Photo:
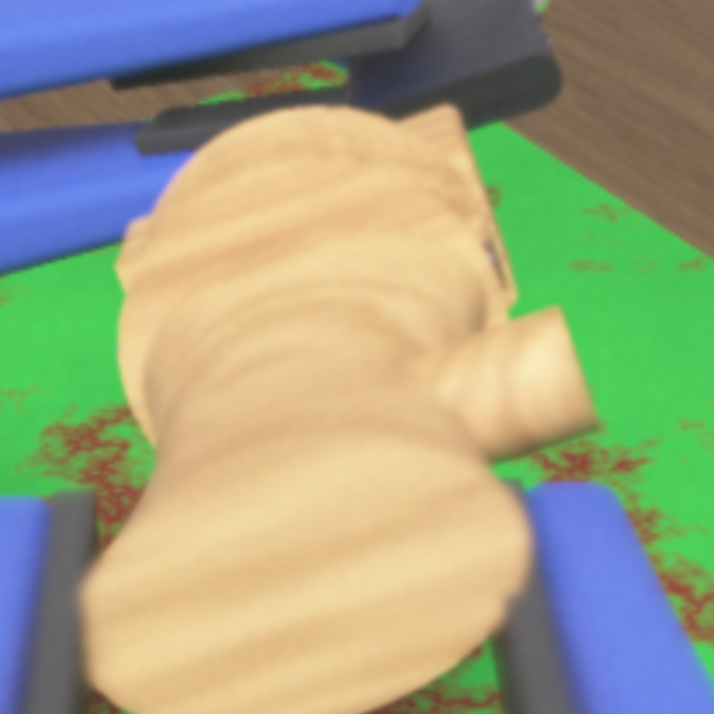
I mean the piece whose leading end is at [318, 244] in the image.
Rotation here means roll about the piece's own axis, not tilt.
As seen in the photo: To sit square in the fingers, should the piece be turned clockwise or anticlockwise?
Clockwise
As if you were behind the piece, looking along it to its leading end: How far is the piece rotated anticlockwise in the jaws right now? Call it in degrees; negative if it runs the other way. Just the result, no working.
19.7
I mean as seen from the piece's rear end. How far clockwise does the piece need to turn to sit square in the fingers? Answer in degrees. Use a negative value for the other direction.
19.7
